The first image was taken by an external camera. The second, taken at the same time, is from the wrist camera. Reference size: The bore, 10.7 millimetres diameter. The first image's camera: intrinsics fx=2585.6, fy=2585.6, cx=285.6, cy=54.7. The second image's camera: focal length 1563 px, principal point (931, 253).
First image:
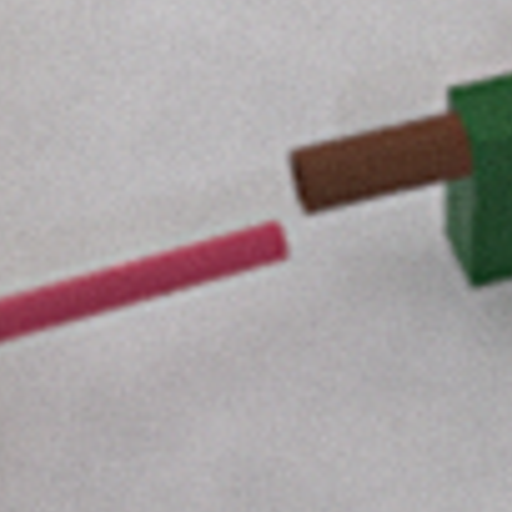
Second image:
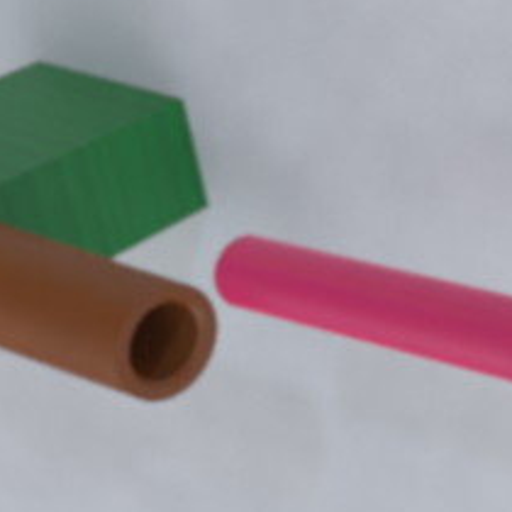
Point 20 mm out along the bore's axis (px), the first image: (214, 203)

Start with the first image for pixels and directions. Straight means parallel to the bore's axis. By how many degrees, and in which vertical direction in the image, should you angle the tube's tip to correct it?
2° down

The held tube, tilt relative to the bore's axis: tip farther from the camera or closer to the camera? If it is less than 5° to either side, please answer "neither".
Farther

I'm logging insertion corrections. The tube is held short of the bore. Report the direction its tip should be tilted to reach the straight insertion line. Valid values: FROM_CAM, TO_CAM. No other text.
TO_CAM
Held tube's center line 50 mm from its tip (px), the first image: (73, 299)
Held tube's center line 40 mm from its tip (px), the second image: (472, 328)
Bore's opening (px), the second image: (168, 343)
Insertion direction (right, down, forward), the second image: [-0.91, -0.23, 0.35]

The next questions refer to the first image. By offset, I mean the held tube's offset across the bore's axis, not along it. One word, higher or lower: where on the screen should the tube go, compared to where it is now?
higher

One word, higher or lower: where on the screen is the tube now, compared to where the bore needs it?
lower
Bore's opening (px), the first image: (299, 182)
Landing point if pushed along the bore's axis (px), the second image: (205, 258)
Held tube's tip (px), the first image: (280, 240)
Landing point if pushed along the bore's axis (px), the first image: (310, 232)
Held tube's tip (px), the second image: (247, 271)
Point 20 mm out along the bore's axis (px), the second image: (286, 383)
